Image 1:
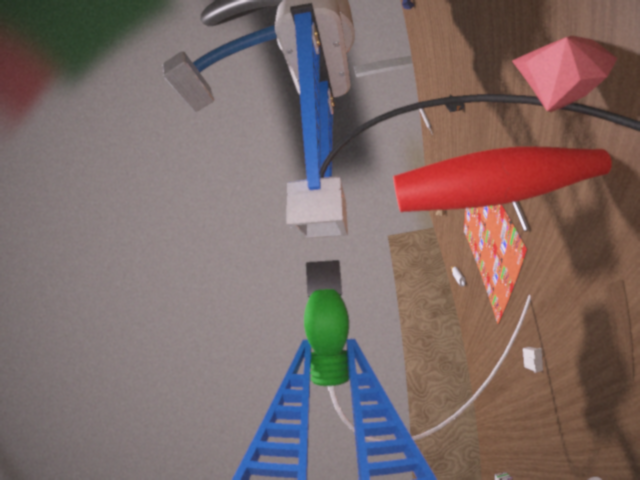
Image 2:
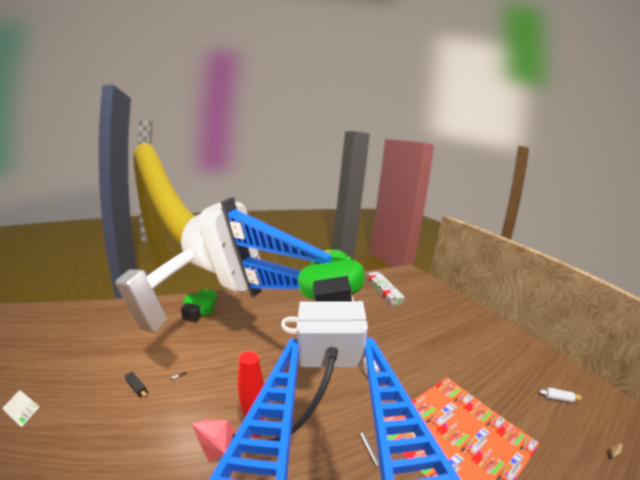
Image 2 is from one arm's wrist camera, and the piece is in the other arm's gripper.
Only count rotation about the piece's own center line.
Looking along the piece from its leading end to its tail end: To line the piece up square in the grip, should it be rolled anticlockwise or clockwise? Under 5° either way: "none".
none

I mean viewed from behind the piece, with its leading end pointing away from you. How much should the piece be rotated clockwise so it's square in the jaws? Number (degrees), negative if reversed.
+1

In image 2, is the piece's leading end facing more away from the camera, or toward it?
Toward
